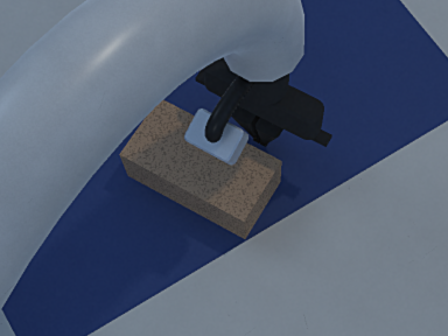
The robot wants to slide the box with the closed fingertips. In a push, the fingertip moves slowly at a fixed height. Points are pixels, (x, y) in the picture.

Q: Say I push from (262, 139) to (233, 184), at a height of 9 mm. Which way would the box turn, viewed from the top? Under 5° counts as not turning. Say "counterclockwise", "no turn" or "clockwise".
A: clockwise
